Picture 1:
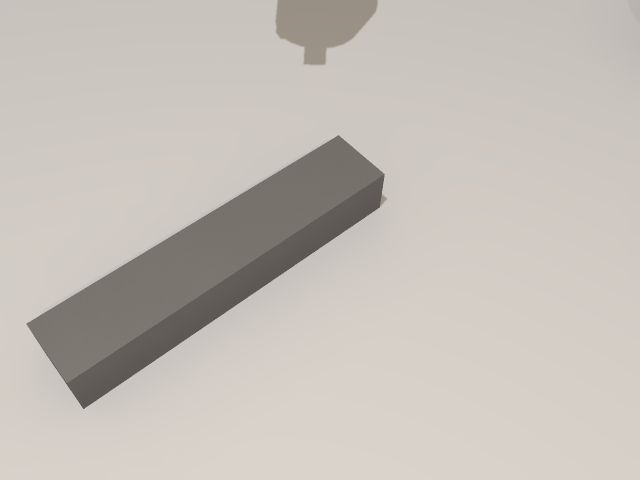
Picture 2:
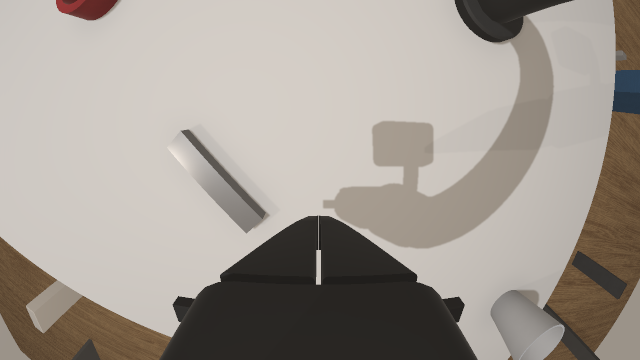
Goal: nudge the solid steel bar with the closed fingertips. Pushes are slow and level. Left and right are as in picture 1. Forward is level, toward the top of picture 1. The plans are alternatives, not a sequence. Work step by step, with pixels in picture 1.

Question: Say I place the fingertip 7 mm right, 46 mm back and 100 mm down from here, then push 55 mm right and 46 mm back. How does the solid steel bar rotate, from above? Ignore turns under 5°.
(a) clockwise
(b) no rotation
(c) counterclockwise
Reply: Center of mass: (223, 258)
Path: (258, 122) to (410, 219)
Looking along the push, its line passes 52 mm left of the center of mass.
Pushing on the left turns it clockwise.
Answer: a

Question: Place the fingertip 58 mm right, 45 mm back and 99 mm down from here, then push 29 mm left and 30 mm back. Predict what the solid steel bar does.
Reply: Center of mass: (223, 258)
Path: (390, 123) to (314, 181)
The line of the push goes through the center of mass.
That leaves almost no lever to turn it.
Answer: It slides along with almost no turn.

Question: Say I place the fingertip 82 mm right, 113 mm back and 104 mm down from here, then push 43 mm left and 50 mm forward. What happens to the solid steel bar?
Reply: Center of mass: (223, 258)
Path: (472, 278) to (340, 163)
Looking along the push, its line passes 59 mm right of the center of mass.
Pushing on the right turns it counterclockwise.
Answer: It slides, and turns counterclockwise by about 15° (seen from above).

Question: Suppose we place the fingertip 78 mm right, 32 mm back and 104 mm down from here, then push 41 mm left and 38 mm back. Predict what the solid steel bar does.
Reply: Center of mass: (223, 258)
Path: (435, 110) to (333, 180)
Looking along the push, its line passes 2 mm right of the center of mass.
That leaves almost no lever to turn it.
Answer: It slides along with almost no turn.
